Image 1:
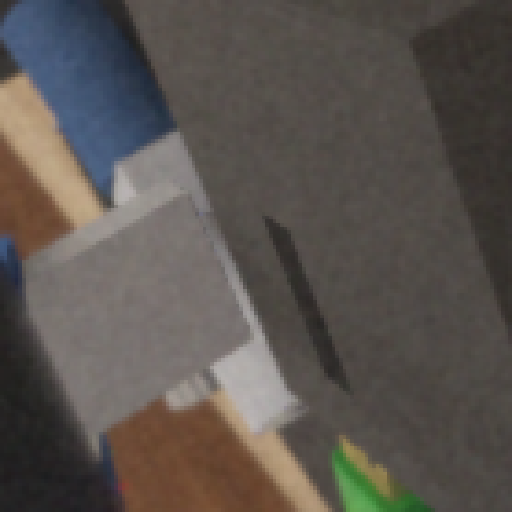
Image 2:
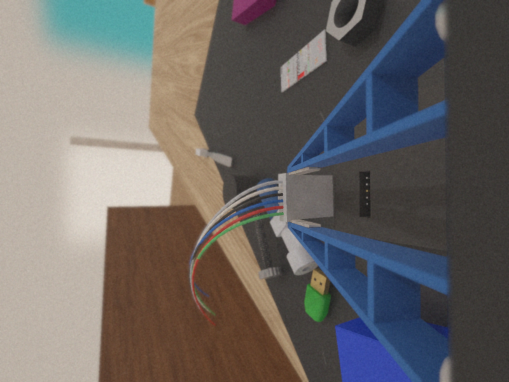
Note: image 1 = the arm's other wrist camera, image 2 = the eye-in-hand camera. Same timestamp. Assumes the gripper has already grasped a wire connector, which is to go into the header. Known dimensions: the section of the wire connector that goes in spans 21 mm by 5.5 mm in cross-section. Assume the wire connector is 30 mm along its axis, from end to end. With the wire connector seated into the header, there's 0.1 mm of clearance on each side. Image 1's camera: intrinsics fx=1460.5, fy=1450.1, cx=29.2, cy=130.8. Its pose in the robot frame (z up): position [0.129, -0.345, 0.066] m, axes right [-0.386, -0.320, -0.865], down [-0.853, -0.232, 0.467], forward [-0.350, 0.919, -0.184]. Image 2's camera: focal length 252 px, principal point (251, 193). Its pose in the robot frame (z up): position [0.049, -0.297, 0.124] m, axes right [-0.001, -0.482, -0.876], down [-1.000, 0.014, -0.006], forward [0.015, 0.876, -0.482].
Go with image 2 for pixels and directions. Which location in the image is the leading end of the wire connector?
(329, 195)

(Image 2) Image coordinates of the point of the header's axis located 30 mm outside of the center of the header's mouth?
(315, 193)

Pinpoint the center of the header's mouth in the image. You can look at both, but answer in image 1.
(308, 306)

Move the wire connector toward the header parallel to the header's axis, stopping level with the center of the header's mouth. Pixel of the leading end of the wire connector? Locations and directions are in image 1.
(223, 252)

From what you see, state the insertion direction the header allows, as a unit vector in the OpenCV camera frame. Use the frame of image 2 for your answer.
[0.88, 0.01, 0.48]

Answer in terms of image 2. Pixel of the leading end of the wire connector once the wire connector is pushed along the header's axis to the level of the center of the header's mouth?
(331, 195)

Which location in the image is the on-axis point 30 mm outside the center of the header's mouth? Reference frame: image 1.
(55, 454)

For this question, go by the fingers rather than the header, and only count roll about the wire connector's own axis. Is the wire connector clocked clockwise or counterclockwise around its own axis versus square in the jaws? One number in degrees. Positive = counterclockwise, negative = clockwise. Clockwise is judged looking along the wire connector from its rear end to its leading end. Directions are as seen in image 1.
0

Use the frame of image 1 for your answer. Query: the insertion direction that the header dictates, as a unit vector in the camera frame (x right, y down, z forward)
[0.86, -0.47, 0.18]

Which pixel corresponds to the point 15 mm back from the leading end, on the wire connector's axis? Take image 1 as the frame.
(101, 324)

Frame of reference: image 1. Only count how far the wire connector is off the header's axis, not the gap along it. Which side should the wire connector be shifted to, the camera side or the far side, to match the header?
The camera side, 18 mm.

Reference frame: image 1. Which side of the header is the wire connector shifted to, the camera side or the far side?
The far side, 18 mm.

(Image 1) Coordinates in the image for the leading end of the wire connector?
(212, 258)

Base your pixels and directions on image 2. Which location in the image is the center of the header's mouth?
(364, 194)

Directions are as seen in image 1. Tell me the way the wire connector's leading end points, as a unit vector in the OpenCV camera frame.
[0.86, -0.49, 0.15]

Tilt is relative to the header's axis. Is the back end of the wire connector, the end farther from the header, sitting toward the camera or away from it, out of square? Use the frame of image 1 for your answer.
Away from it

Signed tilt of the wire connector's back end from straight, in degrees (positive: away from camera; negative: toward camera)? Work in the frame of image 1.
+2°

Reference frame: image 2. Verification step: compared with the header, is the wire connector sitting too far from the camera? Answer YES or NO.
YES

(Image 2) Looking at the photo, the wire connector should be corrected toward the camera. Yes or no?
Yes
